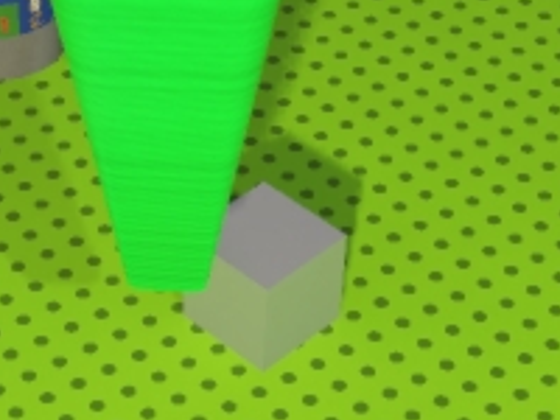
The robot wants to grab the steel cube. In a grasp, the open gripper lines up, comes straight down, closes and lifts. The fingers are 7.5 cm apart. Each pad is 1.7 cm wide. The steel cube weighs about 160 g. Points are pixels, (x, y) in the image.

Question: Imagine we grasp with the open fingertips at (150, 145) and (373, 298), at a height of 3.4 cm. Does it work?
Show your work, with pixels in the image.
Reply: Way in: clear.
Between the pads: nothing. They close 0.6 cm short of it.
Answer: No
